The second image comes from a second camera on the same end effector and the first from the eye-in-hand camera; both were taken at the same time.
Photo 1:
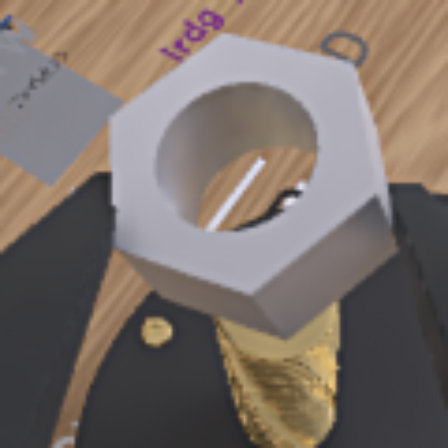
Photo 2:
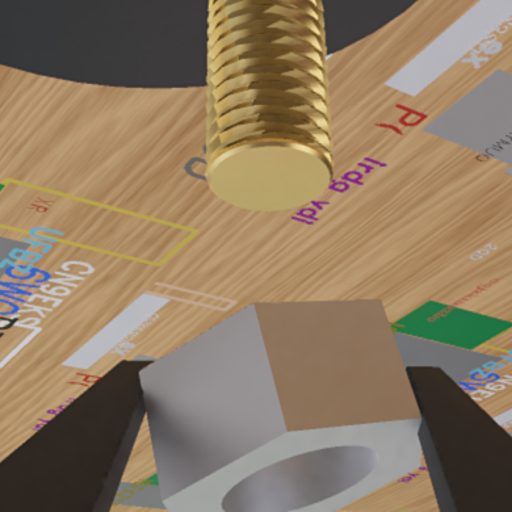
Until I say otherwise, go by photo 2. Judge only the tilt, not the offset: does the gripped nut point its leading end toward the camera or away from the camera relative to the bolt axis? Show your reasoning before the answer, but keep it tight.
If it were straight, the gripped nut would be seen about 67° from end-on
It's seen about 66° from end-on
Its back end leans 67 - 66 = 1° toward the camera, so its leading end points away from the camera
Final answer: Away
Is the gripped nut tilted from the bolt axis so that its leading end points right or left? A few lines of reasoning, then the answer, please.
Leading end at (270, 361)
10 mm back along its center line: (288, 430)
If it were straight, that would be at (271, 434)
The difference has a component of 16.4 px right
At about 7.71 px/mm, that's 16.4 / 7.71 = 2.1 mm
Its back end leans asin(2.1 / 10) = 12° that way, so its leading end points left
Final answer: Left
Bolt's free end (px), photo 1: (274, 302)
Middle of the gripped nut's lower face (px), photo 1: (270, 213)
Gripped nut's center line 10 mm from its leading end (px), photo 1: (250, 180)
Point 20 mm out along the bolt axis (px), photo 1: (268, 247)
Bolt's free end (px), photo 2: (270, 180)
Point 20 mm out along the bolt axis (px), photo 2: (273, 299)
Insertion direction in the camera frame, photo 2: [-0.09, -0.80, 0.59]
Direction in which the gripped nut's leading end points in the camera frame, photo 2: [-0.31, -0.76, 0.57]
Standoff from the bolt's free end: 29.0 mm
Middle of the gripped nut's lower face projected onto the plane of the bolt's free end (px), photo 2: (265, 182)
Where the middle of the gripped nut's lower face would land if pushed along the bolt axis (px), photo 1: (279, 297)
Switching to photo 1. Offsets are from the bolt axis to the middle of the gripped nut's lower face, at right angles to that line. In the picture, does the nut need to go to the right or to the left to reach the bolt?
It needs to go to the left.
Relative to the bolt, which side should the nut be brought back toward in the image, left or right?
Left
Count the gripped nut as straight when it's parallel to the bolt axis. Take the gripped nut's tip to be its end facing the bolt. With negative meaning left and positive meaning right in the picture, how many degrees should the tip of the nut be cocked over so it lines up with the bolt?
-12°
